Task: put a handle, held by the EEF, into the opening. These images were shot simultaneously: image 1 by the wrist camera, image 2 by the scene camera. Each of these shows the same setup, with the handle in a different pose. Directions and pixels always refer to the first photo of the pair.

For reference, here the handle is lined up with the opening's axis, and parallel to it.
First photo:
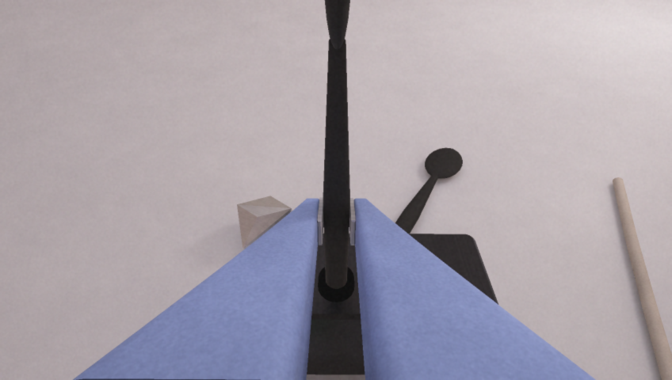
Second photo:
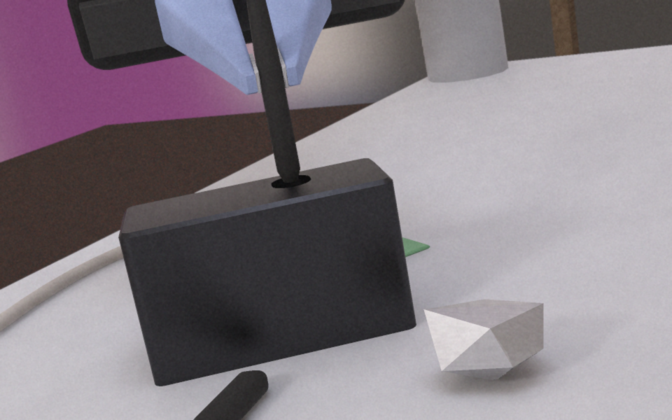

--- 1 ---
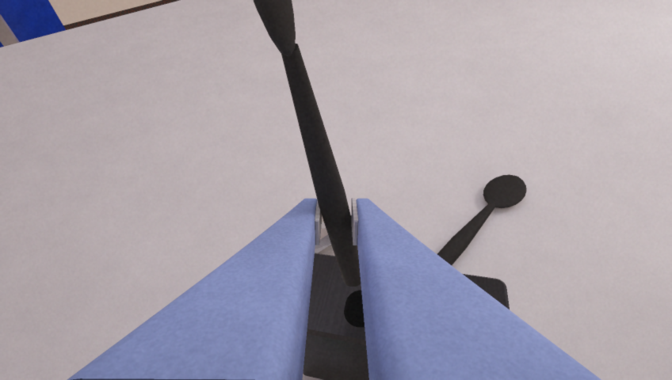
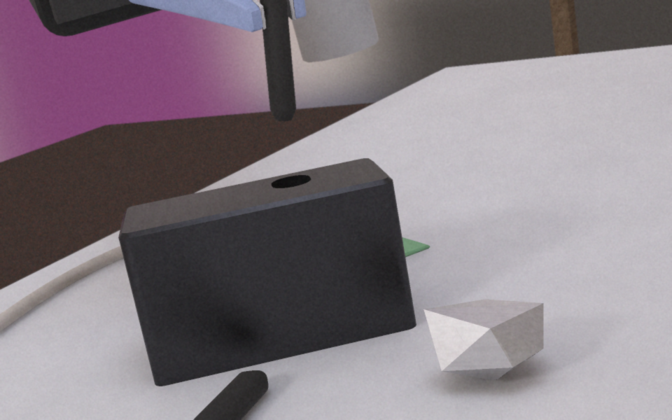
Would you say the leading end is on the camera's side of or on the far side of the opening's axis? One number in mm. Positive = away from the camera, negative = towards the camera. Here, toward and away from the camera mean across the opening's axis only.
+0.5
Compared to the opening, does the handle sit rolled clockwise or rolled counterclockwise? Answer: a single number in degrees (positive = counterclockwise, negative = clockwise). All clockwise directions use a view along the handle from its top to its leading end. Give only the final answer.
+13
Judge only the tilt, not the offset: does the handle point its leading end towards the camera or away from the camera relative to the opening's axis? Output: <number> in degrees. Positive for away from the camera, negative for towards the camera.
0
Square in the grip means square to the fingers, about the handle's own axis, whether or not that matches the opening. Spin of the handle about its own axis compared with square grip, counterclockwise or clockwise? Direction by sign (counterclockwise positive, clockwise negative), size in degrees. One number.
0

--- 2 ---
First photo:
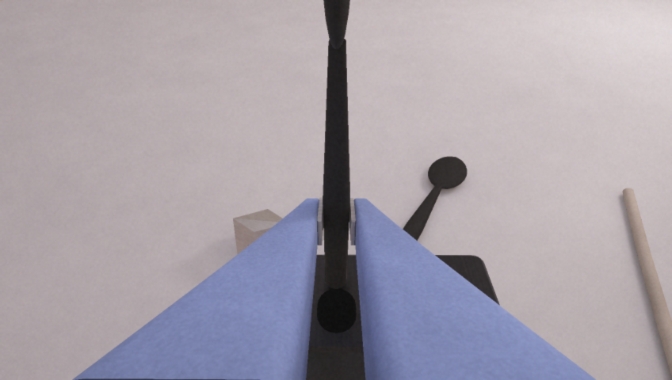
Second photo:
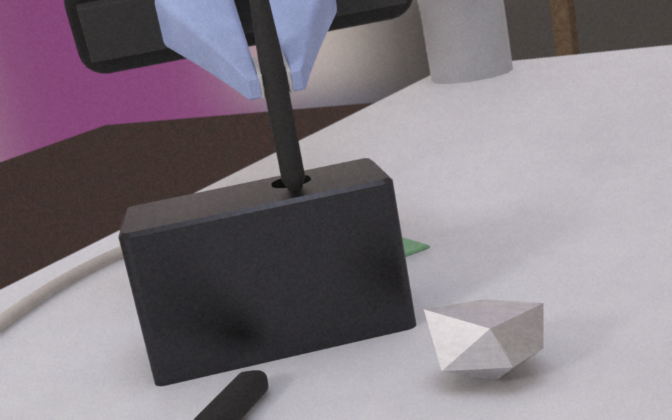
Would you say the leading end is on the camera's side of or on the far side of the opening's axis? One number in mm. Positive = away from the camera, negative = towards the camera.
+12.1
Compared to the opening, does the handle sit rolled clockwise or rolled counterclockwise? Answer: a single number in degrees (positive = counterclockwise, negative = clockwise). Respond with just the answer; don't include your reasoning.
-3
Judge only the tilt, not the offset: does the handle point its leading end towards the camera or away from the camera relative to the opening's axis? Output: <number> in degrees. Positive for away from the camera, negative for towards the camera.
0
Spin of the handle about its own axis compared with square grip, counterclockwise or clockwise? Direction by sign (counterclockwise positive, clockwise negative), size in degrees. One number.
-3

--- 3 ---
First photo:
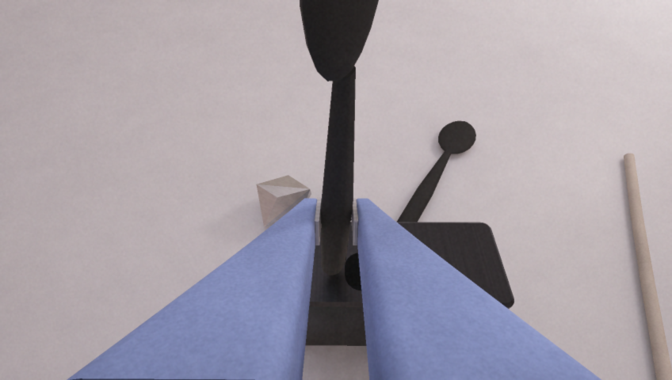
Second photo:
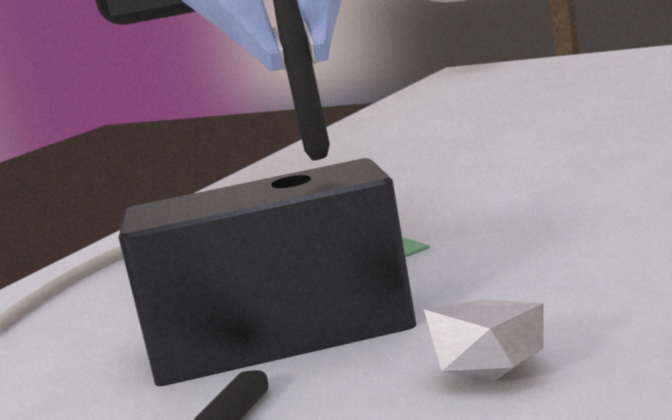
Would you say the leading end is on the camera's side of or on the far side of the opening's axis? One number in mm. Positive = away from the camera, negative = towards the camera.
-1.7
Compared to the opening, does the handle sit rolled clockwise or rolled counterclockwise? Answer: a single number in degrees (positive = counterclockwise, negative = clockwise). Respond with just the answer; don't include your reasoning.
-29
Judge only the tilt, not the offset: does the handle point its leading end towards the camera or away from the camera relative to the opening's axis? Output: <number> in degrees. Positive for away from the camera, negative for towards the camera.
+3
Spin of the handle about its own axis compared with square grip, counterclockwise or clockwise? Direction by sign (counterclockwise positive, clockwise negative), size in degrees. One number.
-29

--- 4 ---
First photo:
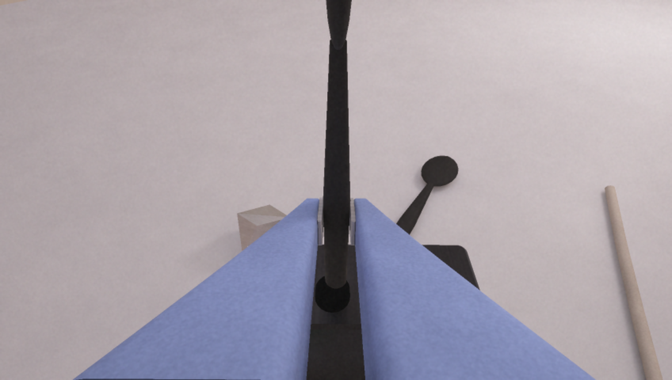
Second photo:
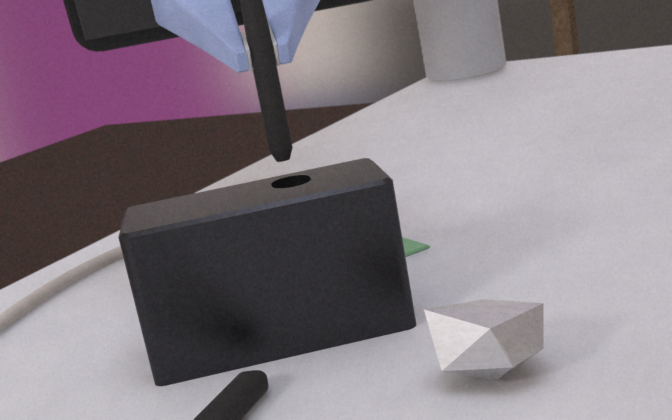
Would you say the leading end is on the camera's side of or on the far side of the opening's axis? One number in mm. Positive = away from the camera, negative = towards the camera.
0.0
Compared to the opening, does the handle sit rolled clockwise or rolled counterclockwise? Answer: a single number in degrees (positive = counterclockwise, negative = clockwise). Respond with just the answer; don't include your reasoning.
0
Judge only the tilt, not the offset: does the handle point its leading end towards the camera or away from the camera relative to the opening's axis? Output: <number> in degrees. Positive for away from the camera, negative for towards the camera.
0
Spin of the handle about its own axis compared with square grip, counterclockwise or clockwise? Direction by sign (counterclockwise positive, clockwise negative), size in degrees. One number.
0
